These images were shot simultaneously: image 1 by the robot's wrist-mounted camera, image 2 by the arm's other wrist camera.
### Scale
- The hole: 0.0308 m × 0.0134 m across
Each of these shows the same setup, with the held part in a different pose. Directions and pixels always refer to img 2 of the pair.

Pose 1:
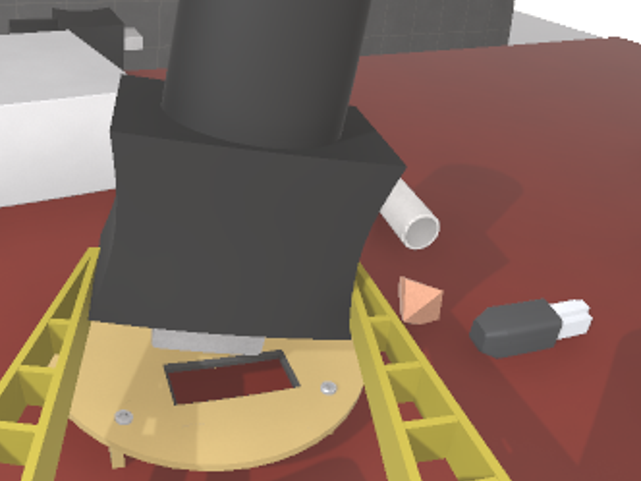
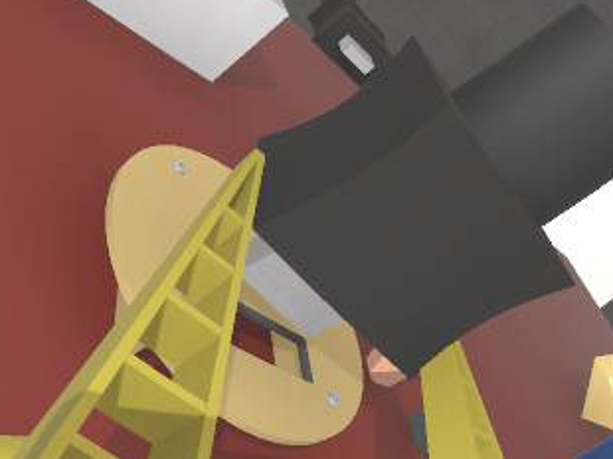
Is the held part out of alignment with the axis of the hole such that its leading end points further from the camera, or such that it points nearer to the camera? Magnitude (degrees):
nearer, 4°
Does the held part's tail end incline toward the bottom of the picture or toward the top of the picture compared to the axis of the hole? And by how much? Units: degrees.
down, 5°
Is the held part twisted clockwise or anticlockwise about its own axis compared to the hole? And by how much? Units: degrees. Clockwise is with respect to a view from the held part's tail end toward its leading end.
clockwise, 10°
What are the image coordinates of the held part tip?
(273, 294)
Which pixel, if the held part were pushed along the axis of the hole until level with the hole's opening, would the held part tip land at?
(245, 313)

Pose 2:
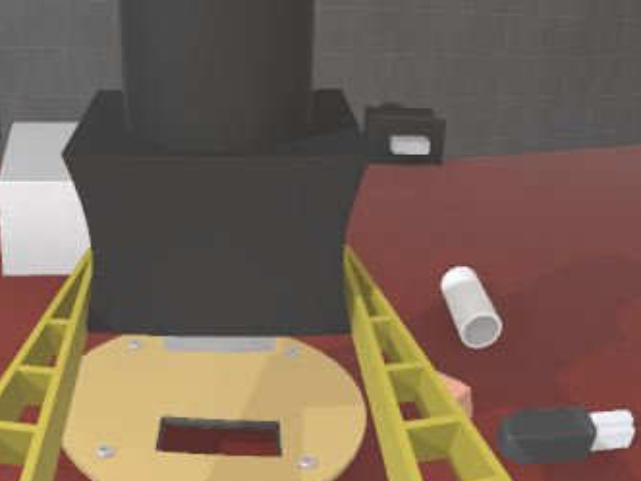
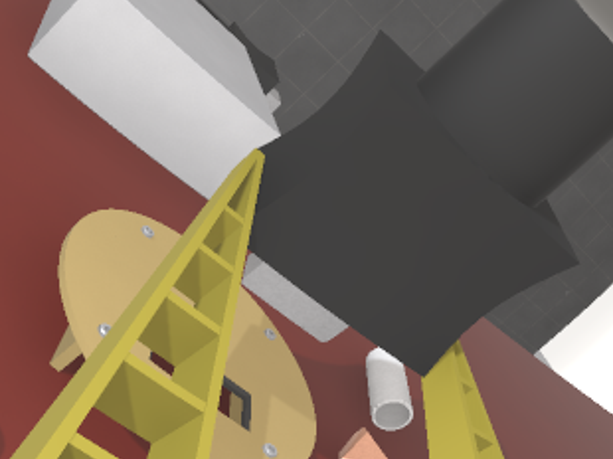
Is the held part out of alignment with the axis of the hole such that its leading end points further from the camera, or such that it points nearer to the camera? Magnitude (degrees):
further, 10°
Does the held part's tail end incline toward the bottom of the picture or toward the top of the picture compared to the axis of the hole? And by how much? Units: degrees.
down, 2°
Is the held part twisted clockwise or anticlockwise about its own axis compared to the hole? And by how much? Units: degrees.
anticlockwise, 1°
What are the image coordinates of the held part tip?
(284, 302)
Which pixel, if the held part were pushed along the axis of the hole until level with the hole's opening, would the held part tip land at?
(201, 367)

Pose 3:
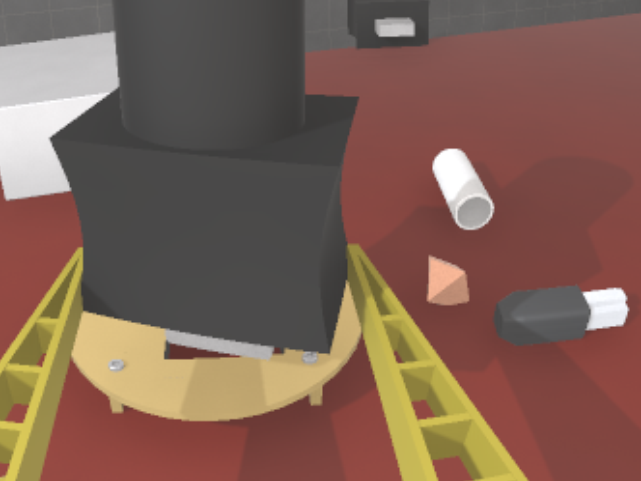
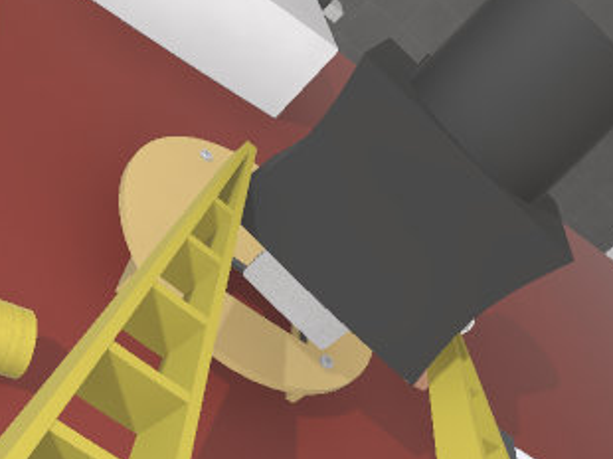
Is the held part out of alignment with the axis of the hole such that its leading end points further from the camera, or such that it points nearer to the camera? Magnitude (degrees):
nearer, 1°
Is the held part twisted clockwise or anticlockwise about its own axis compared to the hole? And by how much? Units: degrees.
clockwise, 17°
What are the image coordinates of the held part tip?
(286, 304)
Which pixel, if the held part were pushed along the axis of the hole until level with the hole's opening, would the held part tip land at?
(257, 329)
